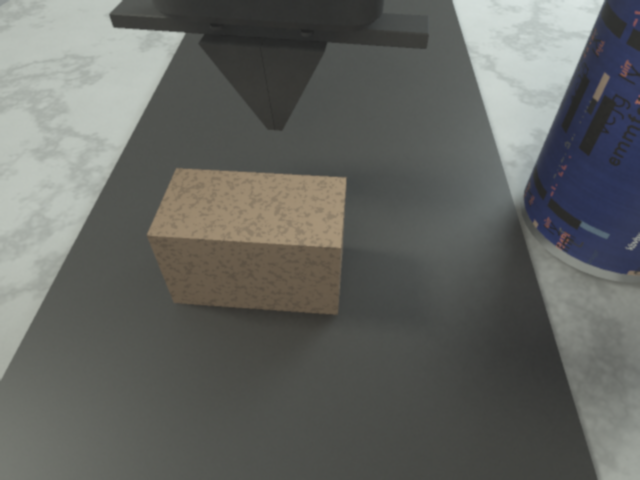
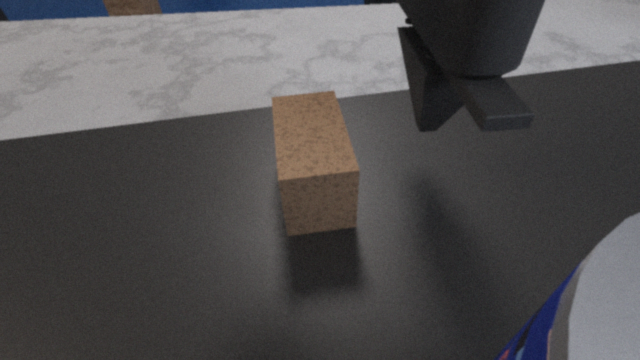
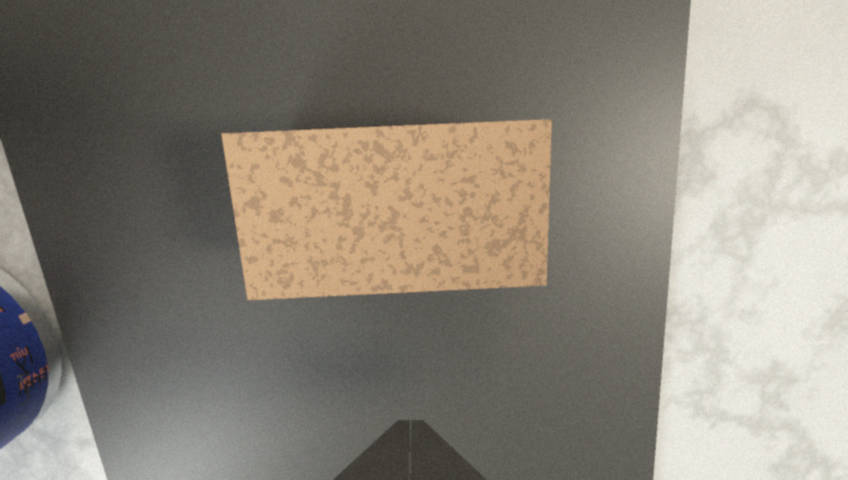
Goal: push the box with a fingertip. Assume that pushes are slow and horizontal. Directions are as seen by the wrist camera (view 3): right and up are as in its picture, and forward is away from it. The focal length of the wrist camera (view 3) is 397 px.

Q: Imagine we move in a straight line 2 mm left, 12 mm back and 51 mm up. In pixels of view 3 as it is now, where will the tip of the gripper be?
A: (399, 244)

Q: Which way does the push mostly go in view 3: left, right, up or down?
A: up

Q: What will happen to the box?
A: It slides along with almost no turn.
